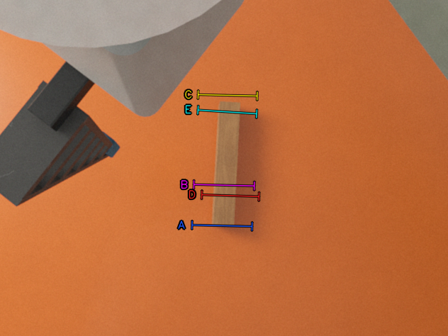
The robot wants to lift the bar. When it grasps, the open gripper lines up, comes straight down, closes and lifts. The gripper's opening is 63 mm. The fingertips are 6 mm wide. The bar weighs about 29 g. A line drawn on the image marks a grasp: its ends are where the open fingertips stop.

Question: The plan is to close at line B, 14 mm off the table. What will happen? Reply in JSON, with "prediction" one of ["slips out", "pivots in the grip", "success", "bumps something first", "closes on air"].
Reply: {"prediction": "success"}
